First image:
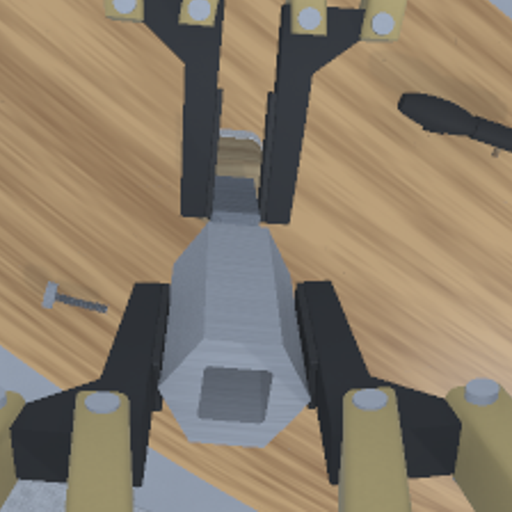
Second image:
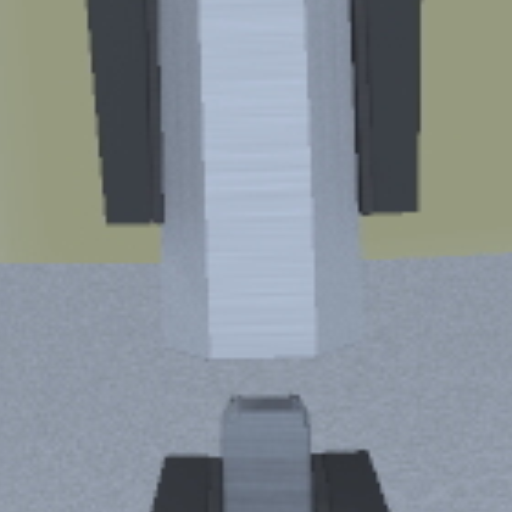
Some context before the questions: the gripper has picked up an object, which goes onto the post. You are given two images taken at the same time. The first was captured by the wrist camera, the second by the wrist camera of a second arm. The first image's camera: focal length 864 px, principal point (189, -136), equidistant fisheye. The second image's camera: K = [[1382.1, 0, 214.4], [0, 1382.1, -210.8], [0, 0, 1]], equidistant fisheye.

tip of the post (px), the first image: (234, 238)
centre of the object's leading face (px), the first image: (232, 269)
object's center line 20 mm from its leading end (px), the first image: (233, 319)
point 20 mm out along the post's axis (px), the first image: (236, 272)
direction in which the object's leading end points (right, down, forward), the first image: [0.04, 0.01, 1.00]
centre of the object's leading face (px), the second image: (264, 346)
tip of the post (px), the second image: (265, 404)
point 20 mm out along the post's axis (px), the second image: (261, 228)
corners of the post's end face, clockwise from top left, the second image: (229, 394), (299, 392), (302, 413), (229, 415)
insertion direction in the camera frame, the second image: [0.03, 0.99, -0.14]
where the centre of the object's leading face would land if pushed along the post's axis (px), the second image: (265, 391)
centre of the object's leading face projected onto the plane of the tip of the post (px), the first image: (231, 259)

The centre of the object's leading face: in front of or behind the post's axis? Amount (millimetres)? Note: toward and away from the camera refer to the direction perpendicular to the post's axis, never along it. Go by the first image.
4.6 mm behind

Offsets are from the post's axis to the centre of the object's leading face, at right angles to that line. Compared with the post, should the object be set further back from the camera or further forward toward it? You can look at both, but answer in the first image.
Further forward

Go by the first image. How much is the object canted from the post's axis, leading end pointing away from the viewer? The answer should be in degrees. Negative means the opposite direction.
-6

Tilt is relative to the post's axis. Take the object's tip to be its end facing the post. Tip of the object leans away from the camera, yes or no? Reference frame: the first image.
No

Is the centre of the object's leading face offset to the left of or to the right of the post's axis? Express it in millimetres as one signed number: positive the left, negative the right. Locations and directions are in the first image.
0.7

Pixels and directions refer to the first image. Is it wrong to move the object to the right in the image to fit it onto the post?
No

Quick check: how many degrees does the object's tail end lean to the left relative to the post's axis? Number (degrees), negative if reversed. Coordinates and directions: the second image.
1

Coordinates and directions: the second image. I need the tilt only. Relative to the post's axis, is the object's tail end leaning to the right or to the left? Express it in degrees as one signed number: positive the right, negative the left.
-1
